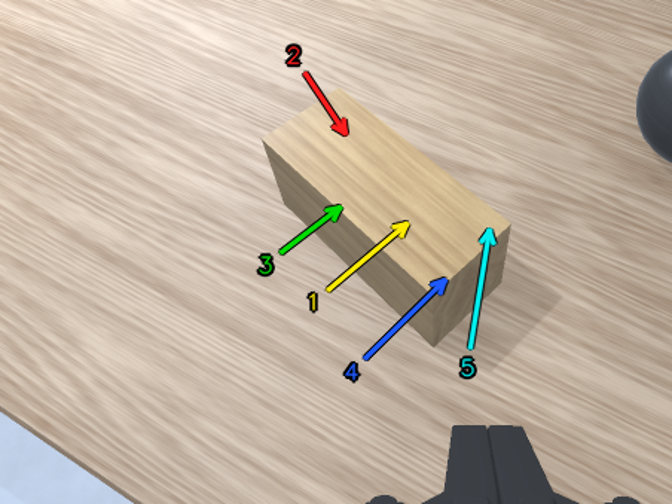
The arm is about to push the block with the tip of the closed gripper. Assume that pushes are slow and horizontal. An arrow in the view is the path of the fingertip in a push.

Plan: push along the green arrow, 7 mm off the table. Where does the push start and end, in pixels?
From (281, 252) to (339, 207)

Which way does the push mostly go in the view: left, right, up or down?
right

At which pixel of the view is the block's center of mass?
(384, 212)

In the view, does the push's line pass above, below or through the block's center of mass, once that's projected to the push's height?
Above it

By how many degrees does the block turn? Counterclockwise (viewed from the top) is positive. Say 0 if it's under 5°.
-20
